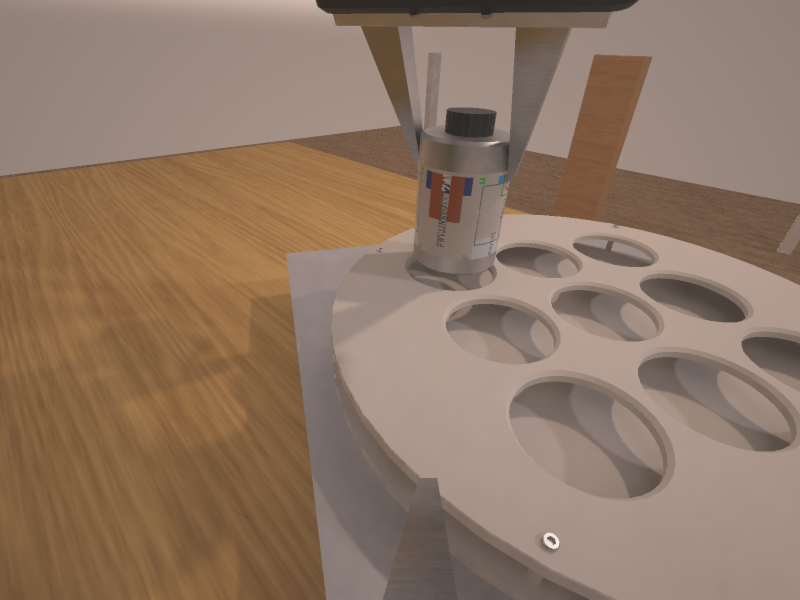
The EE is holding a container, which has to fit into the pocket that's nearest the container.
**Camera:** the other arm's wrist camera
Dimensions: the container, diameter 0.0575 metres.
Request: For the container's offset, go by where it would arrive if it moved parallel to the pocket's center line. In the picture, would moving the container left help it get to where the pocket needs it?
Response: Yes
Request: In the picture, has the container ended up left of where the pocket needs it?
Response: No
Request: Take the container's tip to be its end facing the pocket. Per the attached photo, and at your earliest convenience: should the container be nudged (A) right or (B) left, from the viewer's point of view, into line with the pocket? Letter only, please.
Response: B
